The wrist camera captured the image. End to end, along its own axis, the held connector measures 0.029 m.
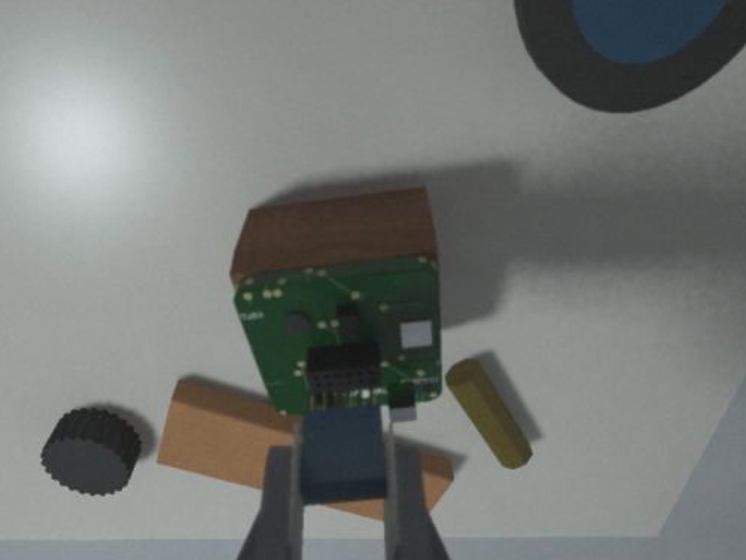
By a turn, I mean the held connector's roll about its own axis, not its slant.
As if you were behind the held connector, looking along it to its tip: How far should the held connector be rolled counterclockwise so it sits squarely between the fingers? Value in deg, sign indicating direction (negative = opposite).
-8
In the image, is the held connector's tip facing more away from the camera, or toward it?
away
